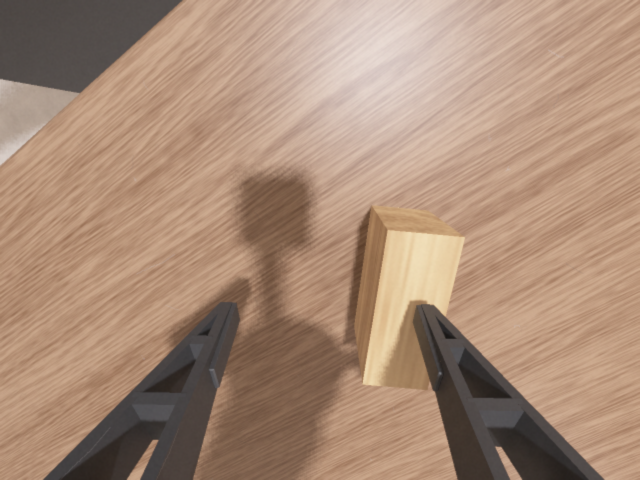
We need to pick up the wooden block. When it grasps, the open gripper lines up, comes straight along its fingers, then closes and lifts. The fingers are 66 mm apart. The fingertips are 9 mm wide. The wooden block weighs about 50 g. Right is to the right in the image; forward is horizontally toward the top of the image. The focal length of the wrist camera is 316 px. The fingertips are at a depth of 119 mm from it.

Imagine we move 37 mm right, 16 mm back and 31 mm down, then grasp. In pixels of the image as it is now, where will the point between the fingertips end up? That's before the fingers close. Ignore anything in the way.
(403, 307)

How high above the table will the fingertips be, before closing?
17 mm

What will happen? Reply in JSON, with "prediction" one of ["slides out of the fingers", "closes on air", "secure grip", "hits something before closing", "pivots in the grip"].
{"prediction": "secure grip"}
